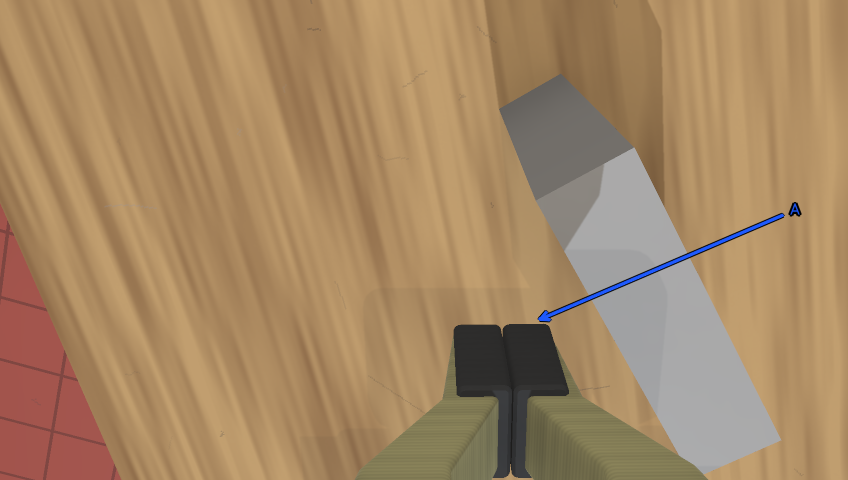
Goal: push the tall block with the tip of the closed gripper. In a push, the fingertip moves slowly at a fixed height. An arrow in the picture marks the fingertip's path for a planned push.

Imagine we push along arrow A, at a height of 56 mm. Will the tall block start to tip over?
Yes
